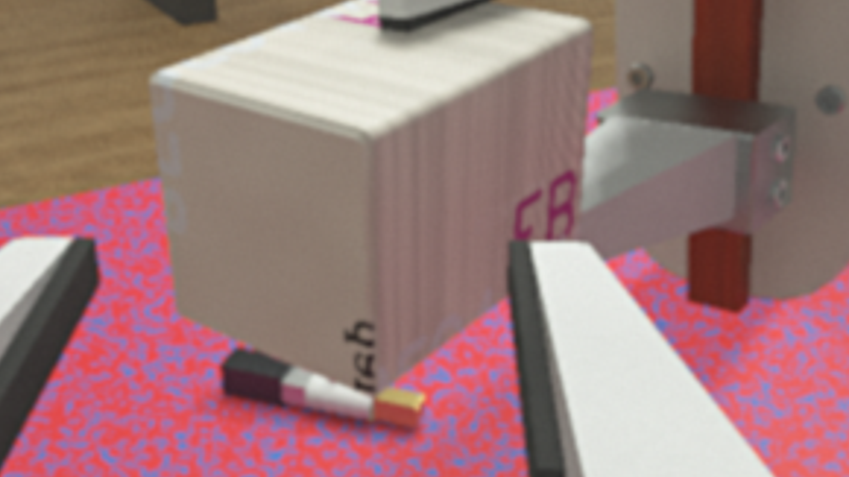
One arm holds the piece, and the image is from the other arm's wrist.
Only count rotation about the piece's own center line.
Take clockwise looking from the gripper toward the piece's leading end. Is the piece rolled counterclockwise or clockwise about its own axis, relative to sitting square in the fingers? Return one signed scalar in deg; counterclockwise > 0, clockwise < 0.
5.4
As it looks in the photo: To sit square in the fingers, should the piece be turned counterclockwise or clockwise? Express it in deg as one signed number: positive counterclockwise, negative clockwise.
5.4
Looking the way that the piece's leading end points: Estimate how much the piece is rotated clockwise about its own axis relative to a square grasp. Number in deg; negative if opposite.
-5.4
